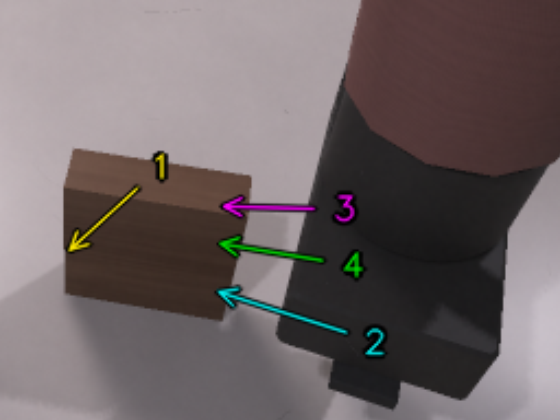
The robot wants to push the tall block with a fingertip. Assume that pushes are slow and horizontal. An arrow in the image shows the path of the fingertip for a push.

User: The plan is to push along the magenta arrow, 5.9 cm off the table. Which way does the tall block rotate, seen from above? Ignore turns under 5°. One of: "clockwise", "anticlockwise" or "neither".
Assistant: neither
